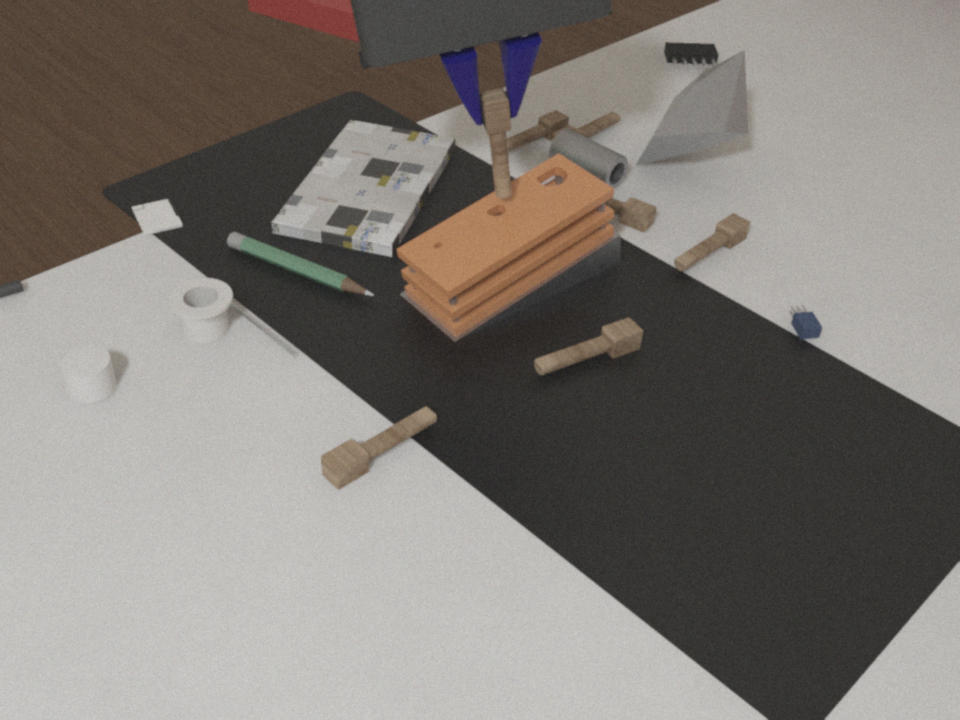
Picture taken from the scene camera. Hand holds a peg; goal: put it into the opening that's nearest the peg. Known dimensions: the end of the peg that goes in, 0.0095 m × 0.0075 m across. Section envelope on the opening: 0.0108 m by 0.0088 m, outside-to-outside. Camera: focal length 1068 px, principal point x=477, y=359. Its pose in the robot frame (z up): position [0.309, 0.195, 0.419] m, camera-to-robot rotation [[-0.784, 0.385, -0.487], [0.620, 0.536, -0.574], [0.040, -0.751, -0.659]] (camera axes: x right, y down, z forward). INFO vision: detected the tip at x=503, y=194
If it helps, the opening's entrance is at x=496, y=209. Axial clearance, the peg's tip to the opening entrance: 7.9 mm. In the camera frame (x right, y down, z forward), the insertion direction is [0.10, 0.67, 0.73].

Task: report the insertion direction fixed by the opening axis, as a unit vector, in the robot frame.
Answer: [-0.18, 0.00, -0.98]
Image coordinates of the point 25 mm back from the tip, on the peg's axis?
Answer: x=499, y=158
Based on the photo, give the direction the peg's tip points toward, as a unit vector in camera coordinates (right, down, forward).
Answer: [0.10, 0.71, 0.70]
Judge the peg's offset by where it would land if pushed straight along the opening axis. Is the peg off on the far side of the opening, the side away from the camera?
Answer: Yes
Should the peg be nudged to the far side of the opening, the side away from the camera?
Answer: No
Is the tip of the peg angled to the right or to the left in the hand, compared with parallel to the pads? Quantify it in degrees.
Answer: 1° left
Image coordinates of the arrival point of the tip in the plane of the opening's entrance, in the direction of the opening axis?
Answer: x=504, y=205
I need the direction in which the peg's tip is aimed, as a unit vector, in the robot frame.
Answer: [-0.14, 0.05, -0.99]
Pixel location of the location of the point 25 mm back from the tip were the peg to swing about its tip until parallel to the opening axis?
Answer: x=500, y=159
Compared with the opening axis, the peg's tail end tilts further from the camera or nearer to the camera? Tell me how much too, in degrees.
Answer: 3° further
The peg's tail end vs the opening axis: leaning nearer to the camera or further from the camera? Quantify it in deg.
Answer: 3° further
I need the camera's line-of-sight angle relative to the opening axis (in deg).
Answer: 50
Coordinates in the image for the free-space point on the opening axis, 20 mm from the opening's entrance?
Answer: x=493, y=182
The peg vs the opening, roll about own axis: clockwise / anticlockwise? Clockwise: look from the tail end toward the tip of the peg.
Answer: Clockwise
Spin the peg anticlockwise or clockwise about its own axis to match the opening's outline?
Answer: Anticlockwise
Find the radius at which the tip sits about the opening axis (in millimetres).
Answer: 6.2
